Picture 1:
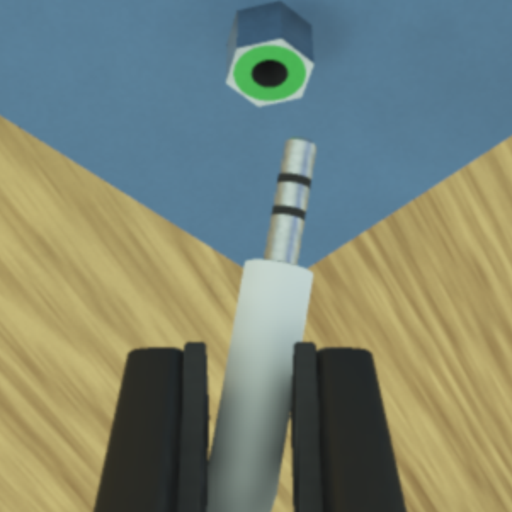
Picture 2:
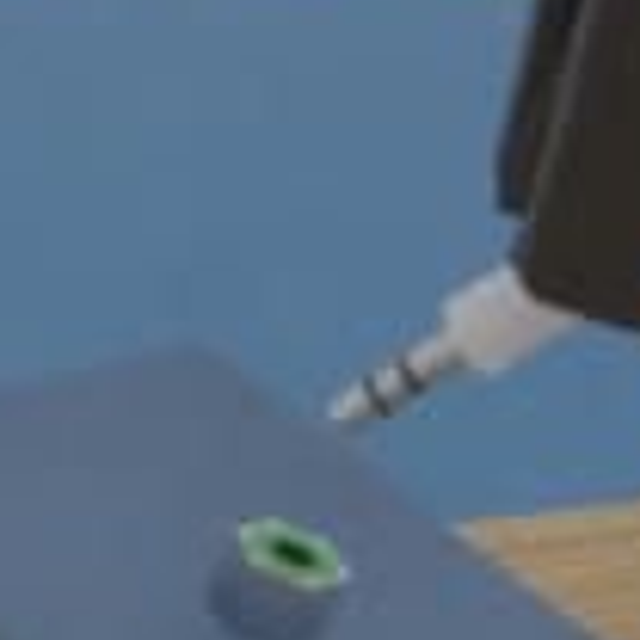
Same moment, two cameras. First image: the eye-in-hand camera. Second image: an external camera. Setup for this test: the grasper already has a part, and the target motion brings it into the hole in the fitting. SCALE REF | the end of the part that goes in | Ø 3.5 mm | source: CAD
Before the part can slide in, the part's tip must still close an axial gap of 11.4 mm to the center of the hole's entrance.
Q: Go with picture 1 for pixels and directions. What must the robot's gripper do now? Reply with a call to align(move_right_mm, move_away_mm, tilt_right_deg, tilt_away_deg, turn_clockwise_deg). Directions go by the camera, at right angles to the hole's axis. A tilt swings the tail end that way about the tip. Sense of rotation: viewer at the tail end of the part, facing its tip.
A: align(-3.2, 0.2, 11, -29, 0)

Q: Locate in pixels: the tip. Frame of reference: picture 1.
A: (301, 140)

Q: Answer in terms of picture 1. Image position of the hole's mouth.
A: (269, 73)

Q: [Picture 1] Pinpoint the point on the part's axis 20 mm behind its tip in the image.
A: (268, 326)

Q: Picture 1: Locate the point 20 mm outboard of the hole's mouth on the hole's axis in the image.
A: (272, 201)

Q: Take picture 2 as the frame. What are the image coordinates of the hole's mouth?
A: (292, 554)

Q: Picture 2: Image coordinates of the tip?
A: (337, 422)

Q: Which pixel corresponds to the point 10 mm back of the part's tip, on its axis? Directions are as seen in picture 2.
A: (432, 362)

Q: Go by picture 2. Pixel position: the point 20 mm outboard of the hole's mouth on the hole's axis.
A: (383, 355)

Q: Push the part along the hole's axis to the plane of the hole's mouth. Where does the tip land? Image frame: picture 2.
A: (286, 534)

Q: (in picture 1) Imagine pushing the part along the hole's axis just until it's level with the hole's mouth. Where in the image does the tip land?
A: (298, 71)

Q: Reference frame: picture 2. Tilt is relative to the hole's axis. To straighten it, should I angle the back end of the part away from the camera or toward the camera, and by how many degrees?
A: Away from the camera, 3 degrees

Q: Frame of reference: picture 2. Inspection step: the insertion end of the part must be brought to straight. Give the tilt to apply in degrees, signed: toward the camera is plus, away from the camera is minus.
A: 3°
